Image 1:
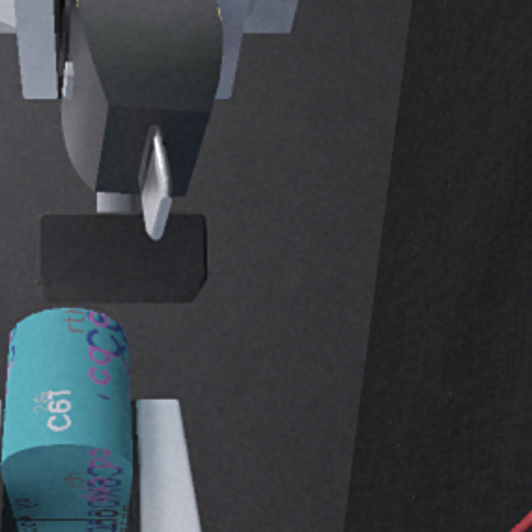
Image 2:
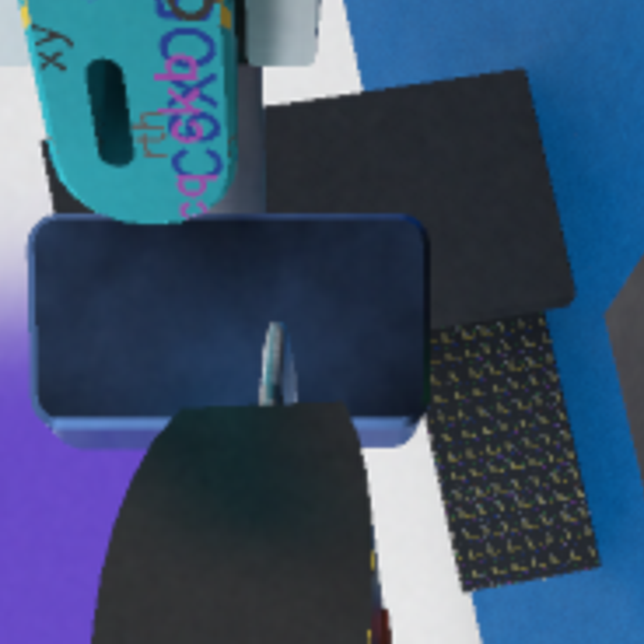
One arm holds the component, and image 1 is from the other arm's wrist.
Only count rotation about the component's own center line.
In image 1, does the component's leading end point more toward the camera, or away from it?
Toward
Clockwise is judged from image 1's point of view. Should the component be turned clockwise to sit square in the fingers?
No
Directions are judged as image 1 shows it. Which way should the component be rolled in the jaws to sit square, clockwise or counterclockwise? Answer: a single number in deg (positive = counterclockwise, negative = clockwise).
+7.5
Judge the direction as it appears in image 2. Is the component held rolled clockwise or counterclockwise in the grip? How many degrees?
7.5 deg counterclockwise
